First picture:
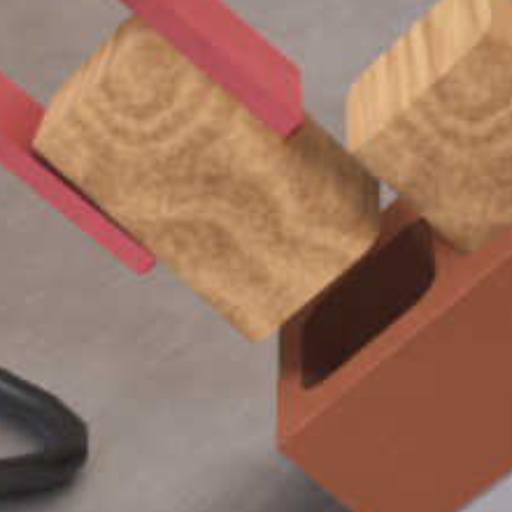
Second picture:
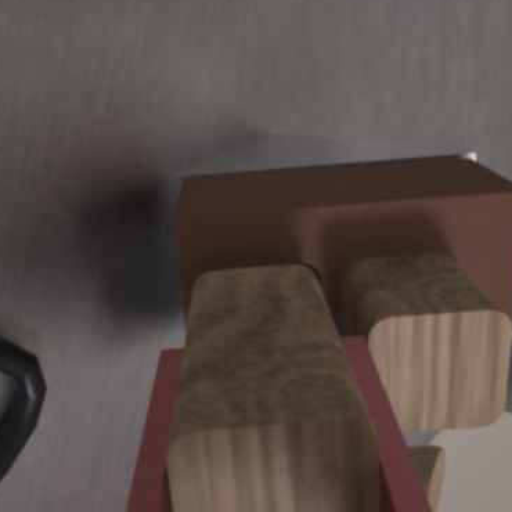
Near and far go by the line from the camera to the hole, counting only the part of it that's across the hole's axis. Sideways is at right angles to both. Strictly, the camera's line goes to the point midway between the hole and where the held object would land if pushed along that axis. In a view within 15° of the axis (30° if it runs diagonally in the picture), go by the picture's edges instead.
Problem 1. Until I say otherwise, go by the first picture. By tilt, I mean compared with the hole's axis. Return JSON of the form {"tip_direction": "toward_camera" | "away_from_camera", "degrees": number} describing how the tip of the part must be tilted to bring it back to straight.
{"tip_direction": "away_from_camera", "degrees": 3}
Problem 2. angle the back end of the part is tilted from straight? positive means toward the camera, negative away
-3°
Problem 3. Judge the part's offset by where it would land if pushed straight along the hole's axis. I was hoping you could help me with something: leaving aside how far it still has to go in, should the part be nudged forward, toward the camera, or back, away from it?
forward
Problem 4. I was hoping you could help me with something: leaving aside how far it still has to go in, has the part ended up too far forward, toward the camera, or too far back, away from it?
back
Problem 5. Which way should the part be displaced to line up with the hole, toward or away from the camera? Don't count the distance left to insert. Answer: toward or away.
toward
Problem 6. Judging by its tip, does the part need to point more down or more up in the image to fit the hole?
up
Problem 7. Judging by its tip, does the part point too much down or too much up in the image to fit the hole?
down
